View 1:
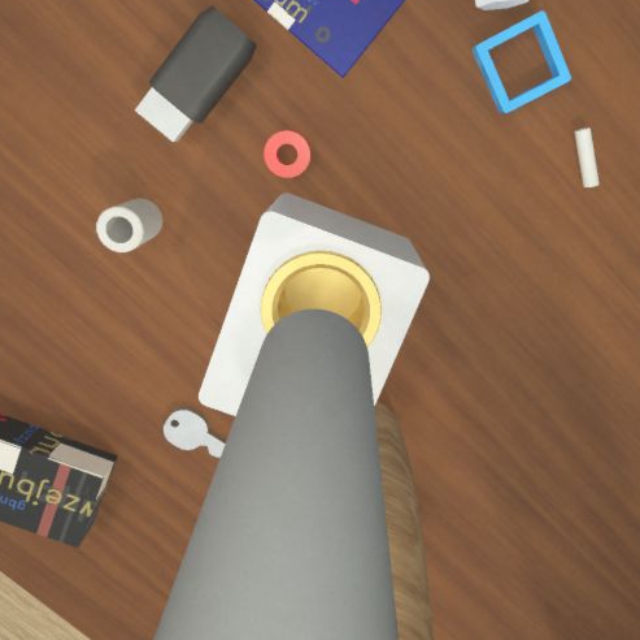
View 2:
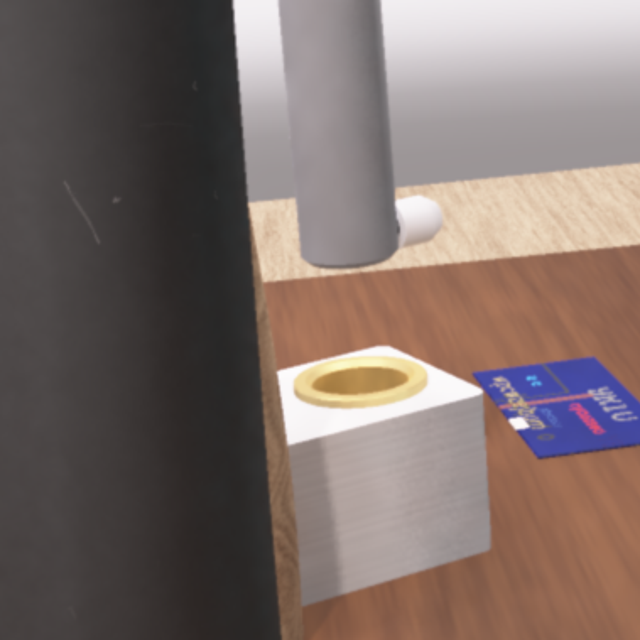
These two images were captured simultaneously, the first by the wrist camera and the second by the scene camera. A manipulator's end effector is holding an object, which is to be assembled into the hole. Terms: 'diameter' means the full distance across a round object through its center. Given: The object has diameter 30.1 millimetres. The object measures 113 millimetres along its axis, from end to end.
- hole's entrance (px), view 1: (320, 311)
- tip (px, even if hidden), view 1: (314, 357)
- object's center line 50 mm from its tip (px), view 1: (301, 466)
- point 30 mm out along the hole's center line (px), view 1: (316, 345)
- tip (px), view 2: (350, 257)
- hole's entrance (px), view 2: (359, 376)
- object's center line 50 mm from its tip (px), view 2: (336, 95)
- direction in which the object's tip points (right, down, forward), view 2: [0.10, 0.94, 0.33]
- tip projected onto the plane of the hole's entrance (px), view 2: (359, 376)
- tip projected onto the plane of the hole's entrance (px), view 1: (320, 311)
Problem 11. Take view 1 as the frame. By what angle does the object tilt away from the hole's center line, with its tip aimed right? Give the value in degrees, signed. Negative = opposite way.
0
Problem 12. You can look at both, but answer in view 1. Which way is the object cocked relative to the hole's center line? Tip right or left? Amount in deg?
0°
